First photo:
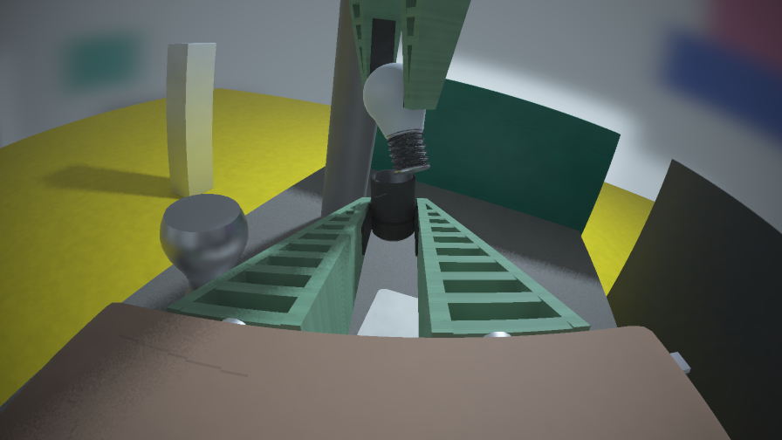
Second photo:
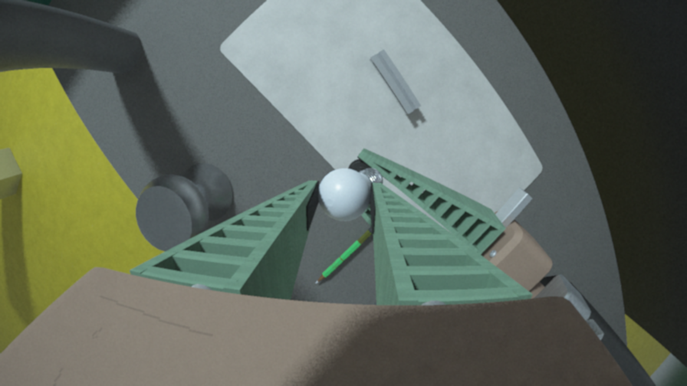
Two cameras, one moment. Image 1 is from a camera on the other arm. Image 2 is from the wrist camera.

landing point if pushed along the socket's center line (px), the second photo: [372, 177]

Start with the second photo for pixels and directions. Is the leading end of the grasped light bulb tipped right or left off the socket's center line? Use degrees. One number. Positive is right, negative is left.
+27.0

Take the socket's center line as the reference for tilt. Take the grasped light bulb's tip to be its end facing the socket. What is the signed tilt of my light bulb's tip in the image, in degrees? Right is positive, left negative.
27.0°
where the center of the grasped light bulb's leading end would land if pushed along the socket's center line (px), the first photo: [412, 179]
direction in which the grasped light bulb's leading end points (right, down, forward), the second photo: [0.51, -0.28, 0.81]
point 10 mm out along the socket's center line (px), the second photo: [360, 191]

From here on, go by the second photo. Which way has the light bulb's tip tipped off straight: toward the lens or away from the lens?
Away from the lens, by 4.3°.

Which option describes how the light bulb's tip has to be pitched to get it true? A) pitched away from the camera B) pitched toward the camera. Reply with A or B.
B

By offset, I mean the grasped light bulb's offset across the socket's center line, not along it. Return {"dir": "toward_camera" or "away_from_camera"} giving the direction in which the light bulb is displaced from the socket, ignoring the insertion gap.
{"dir": "toward_camera"}
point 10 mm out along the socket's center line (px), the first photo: [393, 150]
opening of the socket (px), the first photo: [393, 176]
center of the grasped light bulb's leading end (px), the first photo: [412, 171]
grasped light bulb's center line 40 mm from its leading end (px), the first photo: [390, 70]
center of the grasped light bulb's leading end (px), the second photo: [372, 179]
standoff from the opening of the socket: 3.0 mm
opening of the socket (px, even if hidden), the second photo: [360, 184]
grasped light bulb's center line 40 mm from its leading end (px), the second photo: [331, 201]
